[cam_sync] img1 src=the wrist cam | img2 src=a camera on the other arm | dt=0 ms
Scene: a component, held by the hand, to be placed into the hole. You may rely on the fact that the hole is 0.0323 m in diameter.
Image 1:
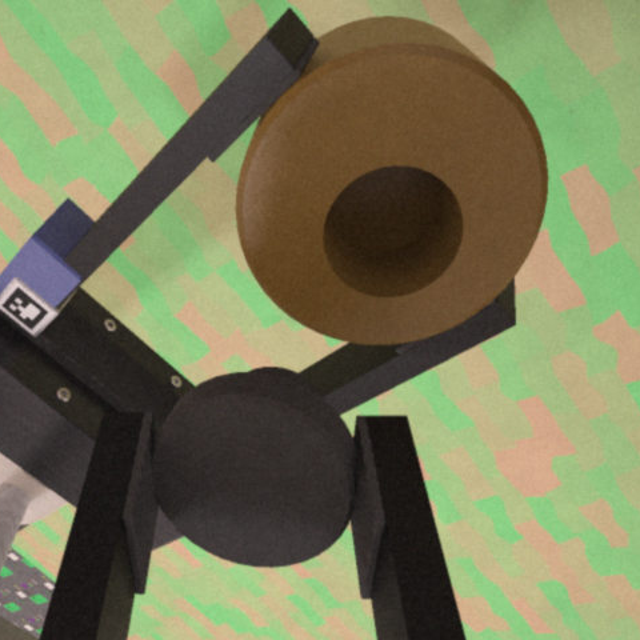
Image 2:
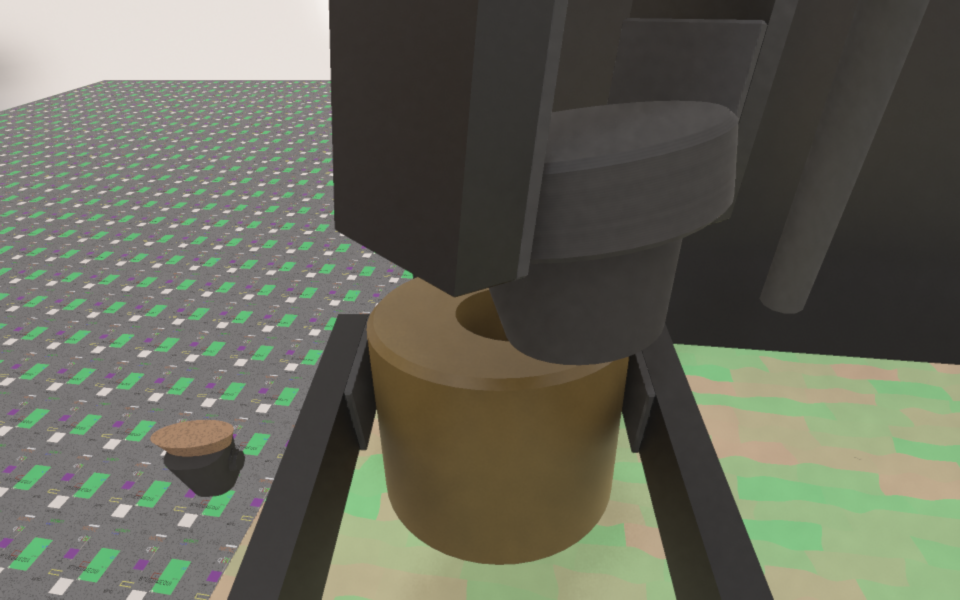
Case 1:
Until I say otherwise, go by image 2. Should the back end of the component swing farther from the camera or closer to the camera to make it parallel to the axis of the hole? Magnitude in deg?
2 degrees farther
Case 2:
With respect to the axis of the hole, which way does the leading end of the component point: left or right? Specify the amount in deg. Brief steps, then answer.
Leading end at [582, 320]
30 mm back along its center line: [567, 139]
If it were straight, that would be at [597, 136]
The difference has a component of 30.5 px left
At about 7.05 px/mm, that's 30.5 / 7.05 = 4.3 mm
Its back end leans asin(4.3 / 30) = 8° that way, so its leading end points right
Answer: 8 degrees right
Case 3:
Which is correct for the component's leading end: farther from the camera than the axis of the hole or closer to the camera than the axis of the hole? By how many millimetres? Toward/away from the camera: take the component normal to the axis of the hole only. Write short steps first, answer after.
Image 2: leading end at [582, 320], hole at [515, 311]
Image 1: leading end at [275, 414], hole at [391, 235]
Let g be the gap along the axis, d the offset away from image 2's camera, and s the offset to the right in image 2
s ≈ 13.9 mm
In image 2 it looks -1.4 mm out along the axis: 0.89 g + 0.45 d - 0.03 s = -1.4
In image 1 it looks -35.5 mm across the axis (right is positive): 0.92 d + 0.38 s = -35.5
Solving: g = 21.3 mm, d = -44.3 mm
Answer: 44.3 mm closer
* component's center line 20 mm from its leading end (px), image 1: [258, 459]
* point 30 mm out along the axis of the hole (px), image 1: [402, 290]
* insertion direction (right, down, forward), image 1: [0.12, -0.57, 0.81]
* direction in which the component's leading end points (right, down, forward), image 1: [0.24, -0.48, 0.84]
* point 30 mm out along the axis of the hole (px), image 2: [517, 201]
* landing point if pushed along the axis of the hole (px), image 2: [574, 420]
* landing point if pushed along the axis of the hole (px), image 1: [280, 369]
